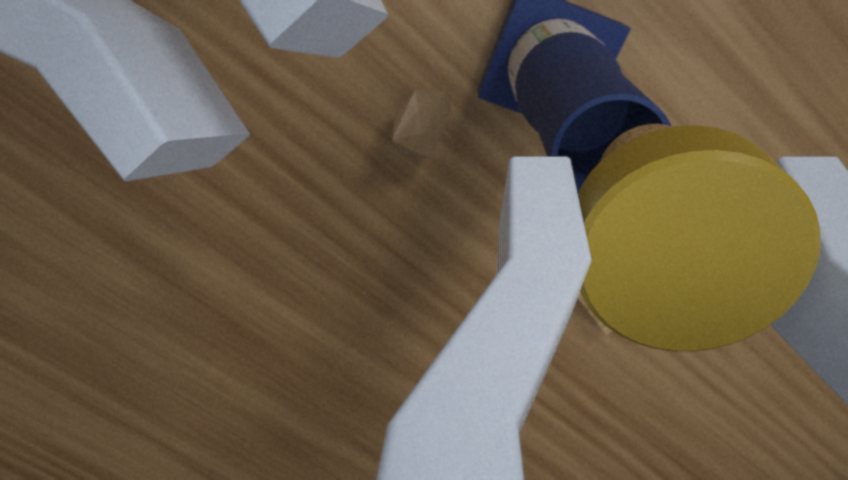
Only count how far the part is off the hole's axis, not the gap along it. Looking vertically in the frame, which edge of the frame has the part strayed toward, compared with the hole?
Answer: The top edge
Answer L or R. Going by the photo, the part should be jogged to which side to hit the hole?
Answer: L
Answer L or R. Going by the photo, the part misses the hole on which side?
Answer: R
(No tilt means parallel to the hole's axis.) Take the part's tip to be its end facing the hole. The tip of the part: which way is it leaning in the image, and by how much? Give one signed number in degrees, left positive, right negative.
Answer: -6°
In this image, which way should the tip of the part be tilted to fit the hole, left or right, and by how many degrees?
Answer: Left, 6 degrees
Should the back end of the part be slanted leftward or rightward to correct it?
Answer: It should be slanted rightward.
